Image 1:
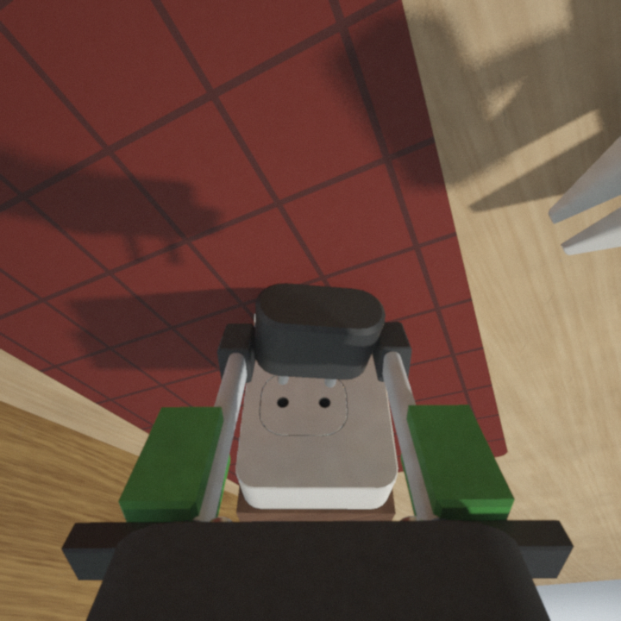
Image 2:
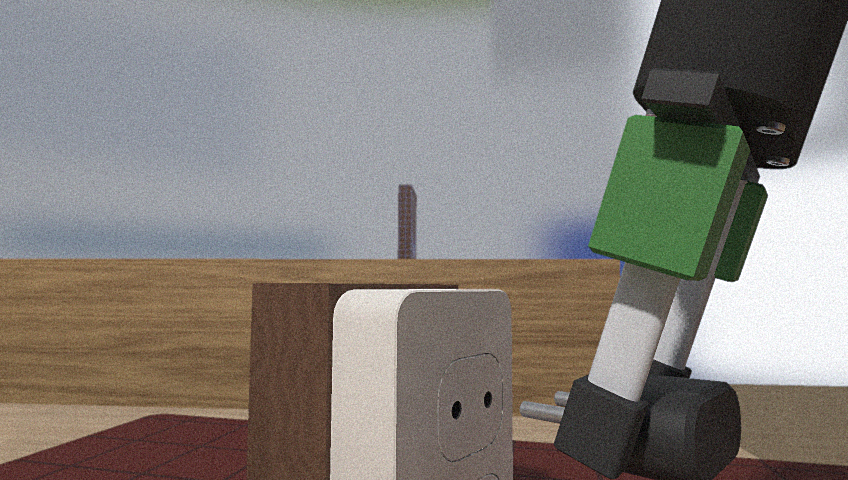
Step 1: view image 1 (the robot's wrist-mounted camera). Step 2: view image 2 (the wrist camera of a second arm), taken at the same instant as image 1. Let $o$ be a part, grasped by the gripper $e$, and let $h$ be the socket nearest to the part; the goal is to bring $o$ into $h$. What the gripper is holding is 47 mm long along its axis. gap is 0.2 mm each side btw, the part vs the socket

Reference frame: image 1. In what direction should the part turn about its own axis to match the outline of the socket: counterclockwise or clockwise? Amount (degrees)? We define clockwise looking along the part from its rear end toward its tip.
0°
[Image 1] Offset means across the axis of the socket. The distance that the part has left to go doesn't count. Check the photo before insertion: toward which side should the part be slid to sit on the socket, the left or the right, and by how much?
The left, 1.1 mm
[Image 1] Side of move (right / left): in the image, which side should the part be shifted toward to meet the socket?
Left
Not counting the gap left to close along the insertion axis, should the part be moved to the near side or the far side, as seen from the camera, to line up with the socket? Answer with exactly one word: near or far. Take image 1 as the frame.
far
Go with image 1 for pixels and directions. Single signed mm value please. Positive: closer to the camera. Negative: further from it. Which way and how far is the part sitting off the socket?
4.3
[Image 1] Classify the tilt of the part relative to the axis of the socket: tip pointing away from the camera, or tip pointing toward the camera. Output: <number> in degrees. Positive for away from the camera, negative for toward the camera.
2
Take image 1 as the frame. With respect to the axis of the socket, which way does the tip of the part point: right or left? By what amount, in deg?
Left, 6°
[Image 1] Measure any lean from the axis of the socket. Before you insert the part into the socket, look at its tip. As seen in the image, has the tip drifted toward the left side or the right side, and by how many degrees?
The left side, 6 degrees
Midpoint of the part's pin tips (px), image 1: (306, 381)
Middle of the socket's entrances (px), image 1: (303, 402)
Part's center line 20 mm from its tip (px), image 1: (311, 354)
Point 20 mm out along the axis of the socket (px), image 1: (303, 378)
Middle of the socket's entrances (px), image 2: (473, 404)
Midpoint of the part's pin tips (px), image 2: (540, 403)
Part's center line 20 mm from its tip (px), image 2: (606, 413)
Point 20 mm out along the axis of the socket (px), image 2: (528, 414)
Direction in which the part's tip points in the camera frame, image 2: [-0.71, 0.08, 0.70]
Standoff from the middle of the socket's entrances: 24.6 mm
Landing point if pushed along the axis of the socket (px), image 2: (471, 391)
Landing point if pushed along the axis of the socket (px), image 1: (306, 411)
